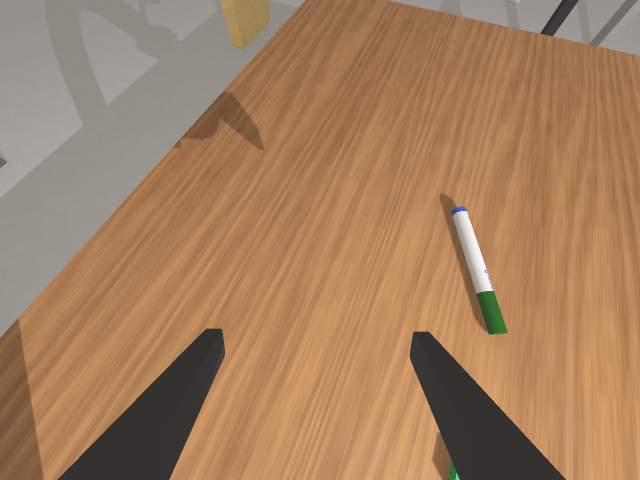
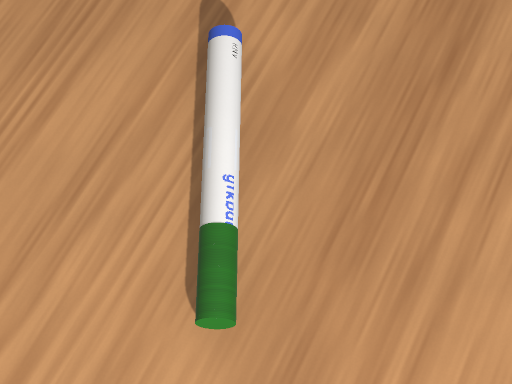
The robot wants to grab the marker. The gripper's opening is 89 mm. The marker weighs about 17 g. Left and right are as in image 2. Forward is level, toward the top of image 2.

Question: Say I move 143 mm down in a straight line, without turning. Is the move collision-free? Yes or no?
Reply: No
